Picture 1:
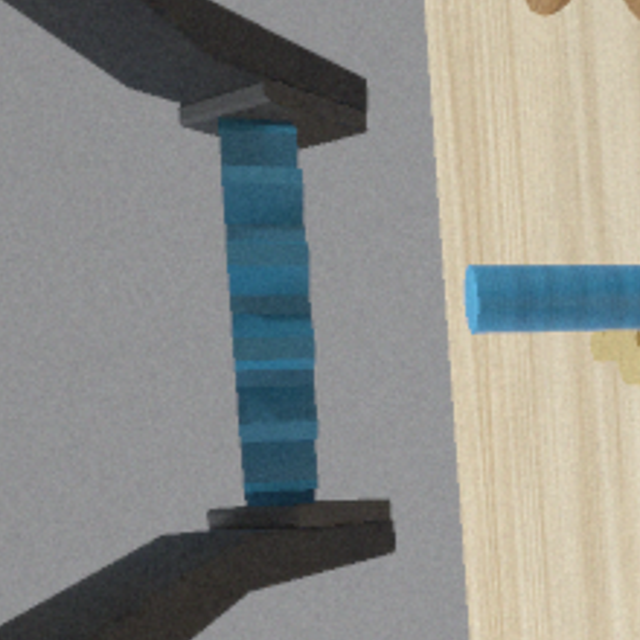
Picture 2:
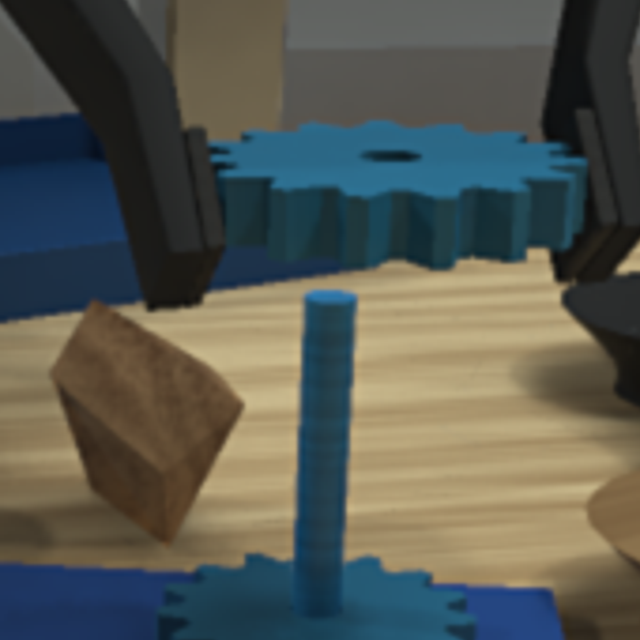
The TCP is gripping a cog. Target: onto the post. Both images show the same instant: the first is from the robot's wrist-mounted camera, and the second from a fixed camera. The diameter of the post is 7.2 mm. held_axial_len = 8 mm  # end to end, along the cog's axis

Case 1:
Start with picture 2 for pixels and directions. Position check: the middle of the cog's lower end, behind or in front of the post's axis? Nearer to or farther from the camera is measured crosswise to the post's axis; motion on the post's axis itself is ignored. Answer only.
in front
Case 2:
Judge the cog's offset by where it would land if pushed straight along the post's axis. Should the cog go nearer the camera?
No
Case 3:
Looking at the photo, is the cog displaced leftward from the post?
No
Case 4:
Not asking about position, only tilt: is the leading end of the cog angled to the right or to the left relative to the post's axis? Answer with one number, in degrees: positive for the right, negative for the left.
1
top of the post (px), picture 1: x=470, y=299
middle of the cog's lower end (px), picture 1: x=302, y=317
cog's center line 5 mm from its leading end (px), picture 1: x=259, y=317
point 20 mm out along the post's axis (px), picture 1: x=268, y=302
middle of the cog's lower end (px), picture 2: x=387, y=223
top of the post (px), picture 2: x=330, y=296
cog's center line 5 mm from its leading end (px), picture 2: x=389, y=181
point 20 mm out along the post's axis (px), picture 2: x=337, y=144
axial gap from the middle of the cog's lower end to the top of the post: 16 mm
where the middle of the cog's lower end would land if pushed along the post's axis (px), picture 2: x=380, y=351
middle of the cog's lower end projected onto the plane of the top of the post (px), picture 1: x=431, y=315
